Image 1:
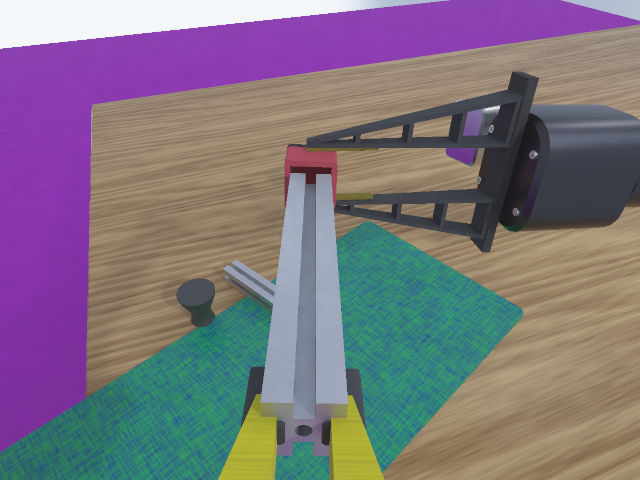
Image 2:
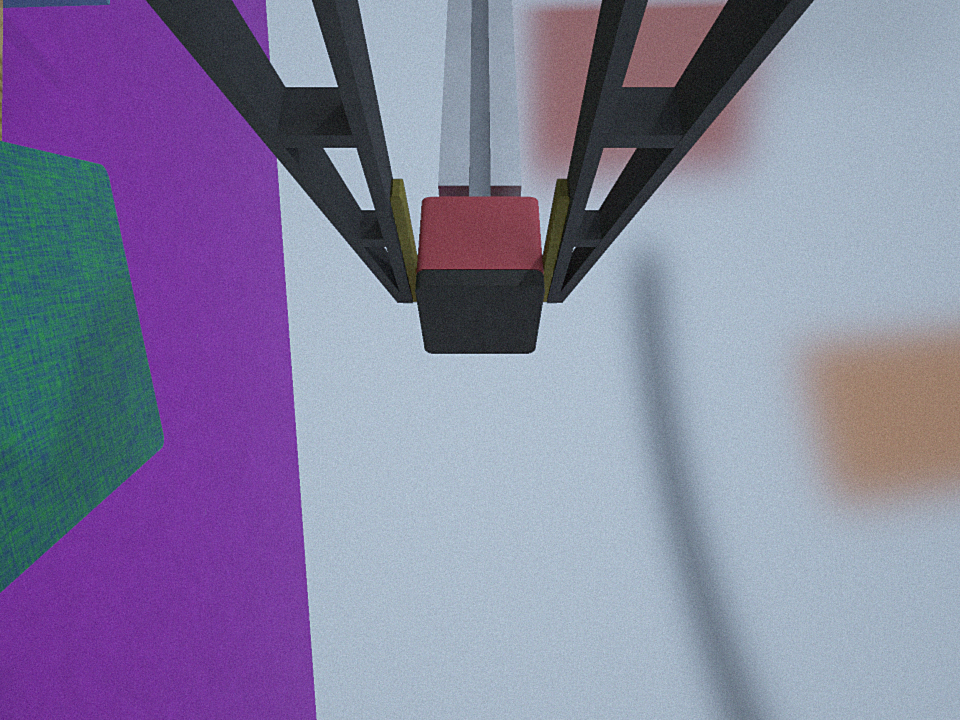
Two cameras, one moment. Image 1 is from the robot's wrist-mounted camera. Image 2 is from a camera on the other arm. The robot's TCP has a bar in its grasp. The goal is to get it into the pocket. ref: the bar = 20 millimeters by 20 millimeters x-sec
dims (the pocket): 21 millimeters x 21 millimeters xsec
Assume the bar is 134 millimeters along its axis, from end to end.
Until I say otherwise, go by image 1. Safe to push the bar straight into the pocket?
Yes. It's lined up and straight, so push it straight in.
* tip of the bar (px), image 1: (310, 192)
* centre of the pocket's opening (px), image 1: (310, 186)
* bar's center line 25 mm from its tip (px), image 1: (309, 215)
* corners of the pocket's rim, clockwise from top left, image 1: (290, 166), (331, 167), (329, 204), (290, 203)
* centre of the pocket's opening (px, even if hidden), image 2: (479, 237)
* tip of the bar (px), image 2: (479, 216)
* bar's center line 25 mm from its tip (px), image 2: (479, 149)
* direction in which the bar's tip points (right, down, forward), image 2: [0.00, 0.86, -0.51]
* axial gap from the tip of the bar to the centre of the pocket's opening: 7 mm
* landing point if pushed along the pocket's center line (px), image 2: (479, 237)
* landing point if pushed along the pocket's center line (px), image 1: (310, 186)
